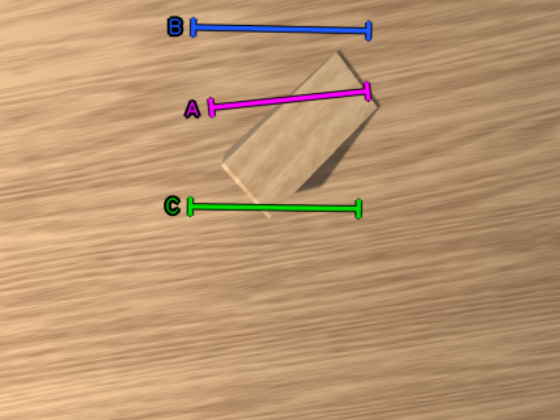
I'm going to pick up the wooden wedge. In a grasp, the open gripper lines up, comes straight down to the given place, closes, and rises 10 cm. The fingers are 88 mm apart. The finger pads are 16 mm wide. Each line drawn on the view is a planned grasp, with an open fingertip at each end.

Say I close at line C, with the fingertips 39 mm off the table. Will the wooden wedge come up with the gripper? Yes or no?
No
